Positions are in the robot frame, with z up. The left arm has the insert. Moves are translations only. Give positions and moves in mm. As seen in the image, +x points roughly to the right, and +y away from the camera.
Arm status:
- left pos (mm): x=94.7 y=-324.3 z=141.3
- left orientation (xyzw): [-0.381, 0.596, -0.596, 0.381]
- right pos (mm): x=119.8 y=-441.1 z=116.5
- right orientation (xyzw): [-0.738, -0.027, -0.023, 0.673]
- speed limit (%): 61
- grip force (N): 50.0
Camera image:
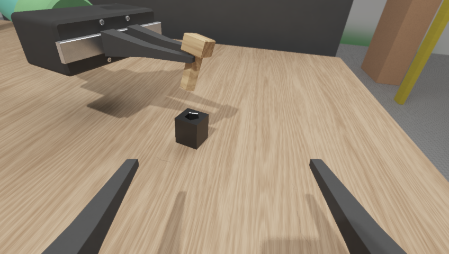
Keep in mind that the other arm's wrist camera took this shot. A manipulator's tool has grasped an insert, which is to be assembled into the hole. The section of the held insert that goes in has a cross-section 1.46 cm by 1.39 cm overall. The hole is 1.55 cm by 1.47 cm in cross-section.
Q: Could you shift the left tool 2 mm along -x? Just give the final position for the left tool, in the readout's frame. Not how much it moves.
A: x=92.7 y=-324.3 z=141.3

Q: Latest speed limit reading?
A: 61%
